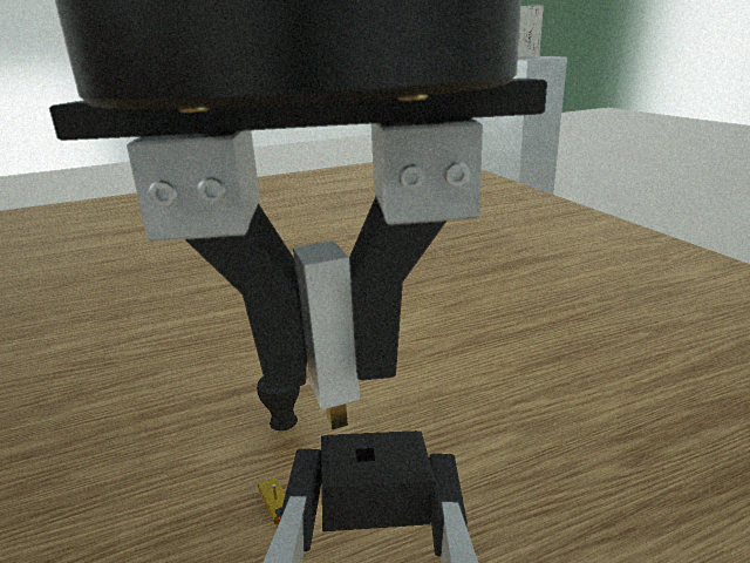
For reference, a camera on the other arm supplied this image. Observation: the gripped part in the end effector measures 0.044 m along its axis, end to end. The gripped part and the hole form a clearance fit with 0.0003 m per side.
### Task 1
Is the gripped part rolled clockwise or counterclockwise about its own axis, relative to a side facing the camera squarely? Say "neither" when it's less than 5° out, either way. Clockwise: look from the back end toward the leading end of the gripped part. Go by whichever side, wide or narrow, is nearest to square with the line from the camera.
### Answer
Counterclockwise

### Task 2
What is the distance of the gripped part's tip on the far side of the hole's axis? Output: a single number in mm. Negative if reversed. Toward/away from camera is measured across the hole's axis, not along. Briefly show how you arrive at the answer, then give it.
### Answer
Leading end at [337, 422], hole at [365, 454]
Gap along the axis ≈ 8.1 mm
Pushed straight in, it lands at [337, 449]
Its miss has a component of 5.0 px away from the camera
Scale that way ≈ 2.9 px/mm
Offset = 5.0 / 2.9 = 1.7 mm
Answer: 1.7

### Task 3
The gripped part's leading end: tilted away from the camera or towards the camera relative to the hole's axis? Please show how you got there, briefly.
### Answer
Leading end at [337, 422]
30 mm back along its center line: [326, 312]
If it were straight, that would be at [338, 310]
The difference has a component of 1.7 px towards the camera
At about 2.16 px/mm, that's 1.7 / 2.16 = 0.8 mm
Its back end leans asin(0.8 / 30) = 2° that way, so its leading end points away from the camera
Answer: Away

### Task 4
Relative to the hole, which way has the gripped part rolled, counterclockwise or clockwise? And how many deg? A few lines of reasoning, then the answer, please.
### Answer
Across its leading end, its midline runs from [329, 425] to [345, 420]
Matched to the hole, that would run from [329, 423] to [345, 422]
So it's rolled about 14° counterclockwise
Answer: Counterclockwise, 14°

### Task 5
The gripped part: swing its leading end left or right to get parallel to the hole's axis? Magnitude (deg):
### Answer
Left, 5°

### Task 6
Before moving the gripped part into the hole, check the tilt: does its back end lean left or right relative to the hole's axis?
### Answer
Left

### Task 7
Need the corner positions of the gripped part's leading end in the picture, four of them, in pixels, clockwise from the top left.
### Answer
[327, 420], [342, 415], [347, 425], [332, 430]

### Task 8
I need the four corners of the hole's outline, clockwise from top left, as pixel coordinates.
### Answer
[355, 448], [373, 448], [375, 461], [356, 462]

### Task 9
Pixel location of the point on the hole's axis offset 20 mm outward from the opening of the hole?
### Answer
[367, 385]

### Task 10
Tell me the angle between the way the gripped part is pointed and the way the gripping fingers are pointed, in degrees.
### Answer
3°

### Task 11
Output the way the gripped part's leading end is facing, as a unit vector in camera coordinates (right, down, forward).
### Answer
[0.05, 0.90, 0.43]

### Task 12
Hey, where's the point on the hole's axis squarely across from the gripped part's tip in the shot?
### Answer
[366, 428]

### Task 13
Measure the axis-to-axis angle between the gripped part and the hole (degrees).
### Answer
5°

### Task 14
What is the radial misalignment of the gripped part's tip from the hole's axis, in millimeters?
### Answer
7.0 mm
